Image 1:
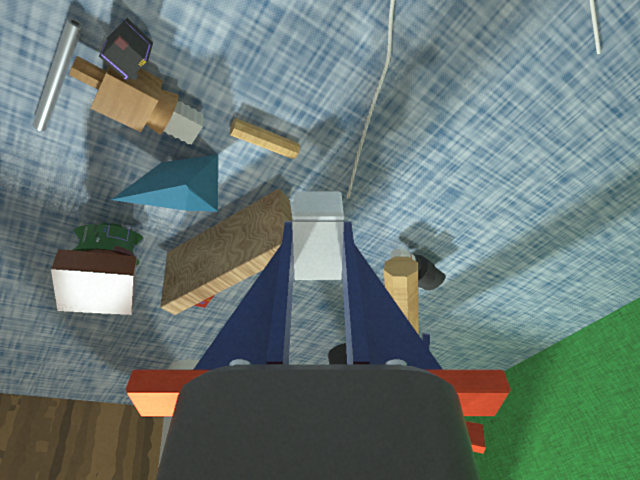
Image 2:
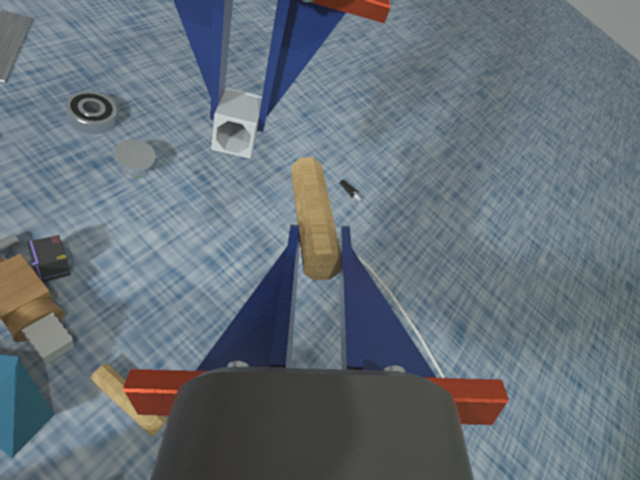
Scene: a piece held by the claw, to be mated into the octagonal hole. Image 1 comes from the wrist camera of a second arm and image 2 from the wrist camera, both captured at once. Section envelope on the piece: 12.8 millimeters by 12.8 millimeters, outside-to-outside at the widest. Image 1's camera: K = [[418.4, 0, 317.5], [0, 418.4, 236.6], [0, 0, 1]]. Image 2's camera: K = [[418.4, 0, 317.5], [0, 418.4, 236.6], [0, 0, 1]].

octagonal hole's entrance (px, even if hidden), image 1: (318, 265)
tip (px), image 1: (400, 266)
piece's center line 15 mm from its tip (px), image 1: (402, 295)
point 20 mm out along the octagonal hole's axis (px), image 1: (318, 305)
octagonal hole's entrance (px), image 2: (233, 137)
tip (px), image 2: (306, 170)
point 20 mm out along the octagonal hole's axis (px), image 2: (224, 163)
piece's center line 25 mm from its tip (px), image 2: (312, 207)
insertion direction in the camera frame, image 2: [0.02, -0.66, 0.75]
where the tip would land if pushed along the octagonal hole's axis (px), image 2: (306, 165)
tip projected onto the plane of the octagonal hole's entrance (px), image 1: (401, 258)
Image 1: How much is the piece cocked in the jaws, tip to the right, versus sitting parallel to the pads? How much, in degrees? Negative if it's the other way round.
-8
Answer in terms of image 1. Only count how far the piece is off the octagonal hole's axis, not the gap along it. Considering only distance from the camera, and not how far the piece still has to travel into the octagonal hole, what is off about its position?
It is too far from the camera
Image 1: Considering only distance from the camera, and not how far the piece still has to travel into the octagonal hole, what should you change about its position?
Move it closer to the camera
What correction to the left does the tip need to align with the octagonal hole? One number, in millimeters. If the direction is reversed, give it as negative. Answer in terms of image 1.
31.5
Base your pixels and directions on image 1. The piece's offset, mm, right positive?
31.5 mm
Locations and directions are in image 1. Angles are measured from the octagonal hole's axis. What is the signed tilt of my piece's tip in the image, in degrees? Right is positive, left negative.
-8°
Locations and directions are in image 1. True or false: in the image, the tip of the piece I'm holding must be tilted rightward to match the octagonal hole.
True
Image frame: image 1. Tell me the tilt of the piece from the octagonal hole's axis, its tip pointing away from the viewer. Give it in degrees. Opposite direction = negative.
-1
